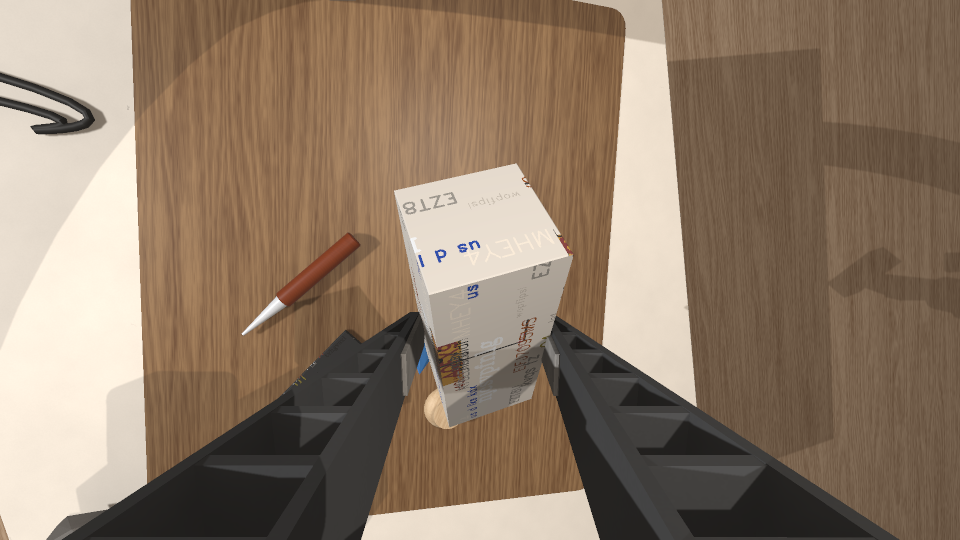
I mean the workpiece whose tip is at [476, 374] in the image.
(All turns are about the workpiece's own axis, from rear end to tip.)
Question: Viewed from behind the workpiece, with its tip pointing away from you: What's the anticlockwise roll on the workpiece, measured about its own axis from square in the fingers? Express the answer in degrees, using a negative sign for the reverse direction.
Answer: +19
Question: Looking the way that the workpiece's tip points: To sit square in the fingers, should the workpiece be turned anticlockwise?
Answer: No
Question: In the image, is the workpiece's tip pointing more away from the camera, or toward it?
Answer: Away
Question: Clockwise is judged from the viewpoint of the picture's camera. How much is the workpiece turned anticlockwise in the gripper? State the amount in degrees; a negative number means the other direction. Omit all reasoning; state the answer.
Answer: +19
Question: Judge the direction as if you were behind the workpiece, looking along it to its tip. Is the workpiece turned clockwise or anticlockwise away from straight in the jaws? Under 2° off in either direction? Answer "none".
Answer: Anticlockwise
